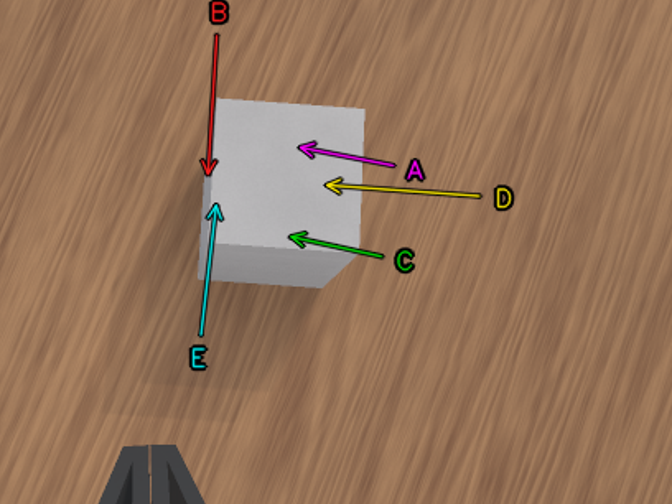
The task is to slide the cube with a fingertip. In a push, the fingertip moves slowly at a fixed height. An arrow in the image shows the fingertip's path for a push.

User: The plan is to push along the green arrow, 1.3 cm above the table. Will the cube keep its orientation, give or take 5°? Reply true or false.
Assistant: false
